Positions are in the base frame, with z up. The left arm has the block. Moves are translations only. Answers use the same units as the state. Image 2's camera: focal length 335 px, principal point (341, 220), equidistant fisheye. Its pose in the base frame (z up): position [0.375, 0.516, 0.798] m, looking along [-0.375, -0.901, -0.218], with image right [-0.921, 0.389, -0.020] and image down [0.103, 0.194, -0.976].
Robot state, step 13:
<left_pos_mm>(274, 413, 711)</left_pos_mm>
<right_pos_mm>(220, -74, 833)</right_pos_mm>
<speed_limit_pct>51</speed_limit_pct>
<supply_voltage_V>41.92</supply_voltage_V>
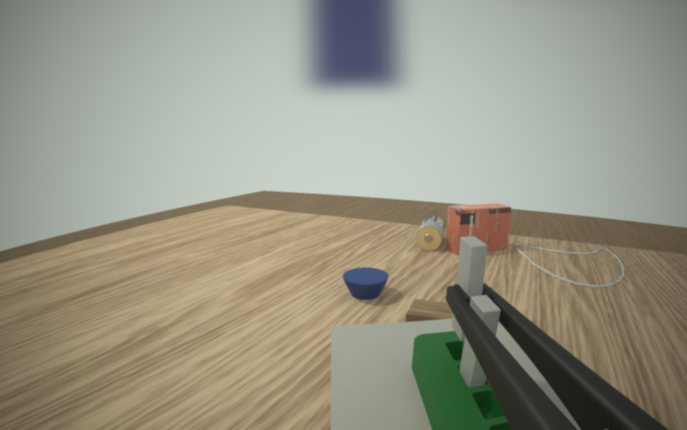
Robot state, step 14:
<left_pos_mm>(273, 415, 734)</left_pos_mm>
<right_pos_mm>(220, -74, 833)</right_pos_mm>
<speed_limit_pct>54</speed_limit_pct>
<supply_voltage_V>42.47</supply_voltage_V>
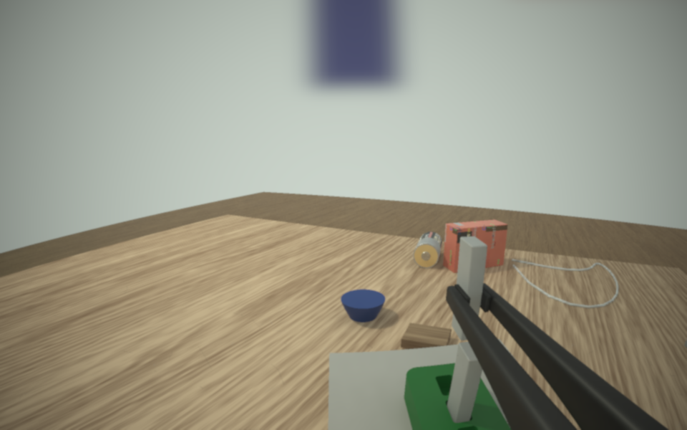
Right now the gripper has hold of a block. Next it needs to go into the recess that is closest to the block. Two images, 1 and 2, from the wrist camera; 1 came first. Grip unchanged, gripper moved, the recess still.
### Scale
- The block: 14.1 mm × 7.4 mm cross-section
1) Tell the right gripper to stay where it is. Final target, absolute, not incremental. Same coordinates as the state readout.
(220, -74, 833)
